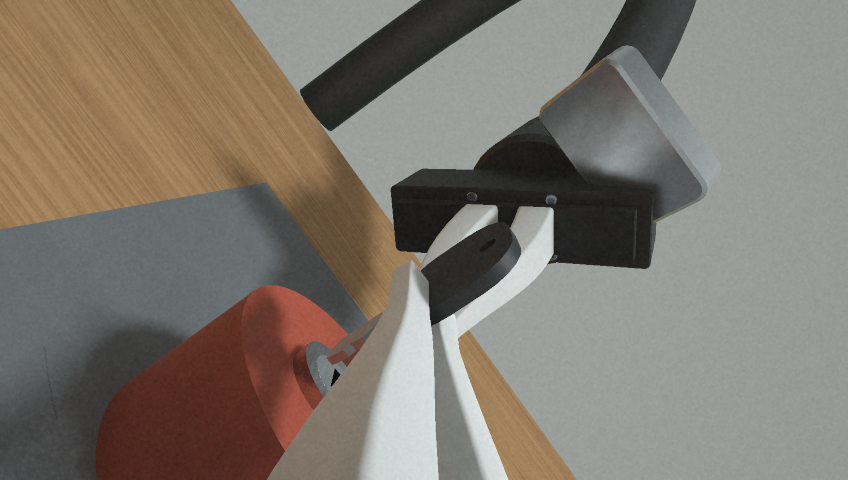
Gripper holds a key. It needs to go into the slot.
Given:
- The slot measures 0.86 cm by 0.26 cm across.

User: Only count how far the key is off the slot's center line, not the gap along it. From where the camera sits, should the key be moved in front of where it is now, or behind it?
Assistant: behind
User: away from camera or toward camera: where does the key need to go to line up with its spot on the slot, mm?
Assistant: away from camera, 11.0 mm
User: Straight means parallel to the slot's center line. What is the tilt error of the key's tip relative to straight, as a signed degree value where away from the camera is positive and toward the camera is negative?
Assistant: +2°
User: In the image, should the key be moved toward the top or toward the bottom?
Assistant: Bottom
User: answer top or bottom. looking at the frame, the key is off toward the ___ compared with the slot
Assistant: top
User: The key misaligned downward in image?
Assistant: No
